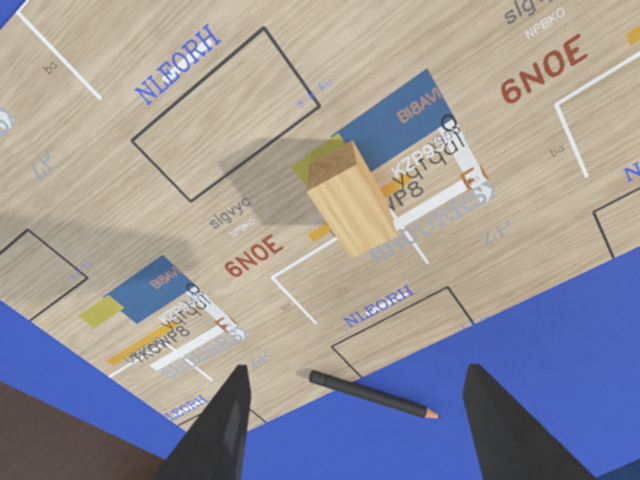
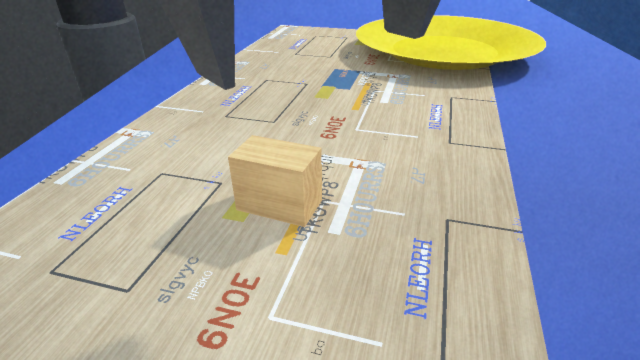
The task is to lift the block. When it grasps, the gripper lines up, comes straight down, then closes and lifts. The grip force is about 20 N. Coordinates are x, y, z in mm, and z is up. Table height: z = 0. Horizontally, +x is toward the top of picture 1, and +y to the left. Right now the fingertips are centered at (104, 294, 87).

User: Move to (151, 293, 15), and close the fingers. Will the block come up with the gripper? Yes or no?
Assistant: Yes

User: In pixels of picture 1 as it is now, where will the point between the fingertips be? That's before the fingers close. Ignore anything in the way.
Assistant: (353, 179)

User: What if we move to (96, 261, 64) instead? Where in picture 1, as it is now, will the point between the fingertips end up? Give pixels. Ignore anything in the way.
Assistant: (430, 349)

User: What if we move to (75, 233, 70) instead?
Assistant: (493, 394)

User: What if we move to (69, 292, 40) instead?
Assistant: (352, 353)

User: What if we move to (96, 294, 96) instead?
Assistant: (357, 416)

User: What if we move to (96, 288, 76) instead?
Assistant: (368, 371)

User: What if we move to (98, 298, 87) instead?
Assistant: (345, 390)

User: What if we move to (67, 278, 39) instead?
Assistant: (378, 353)

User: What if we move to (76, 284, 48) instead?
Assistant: (370, 355)
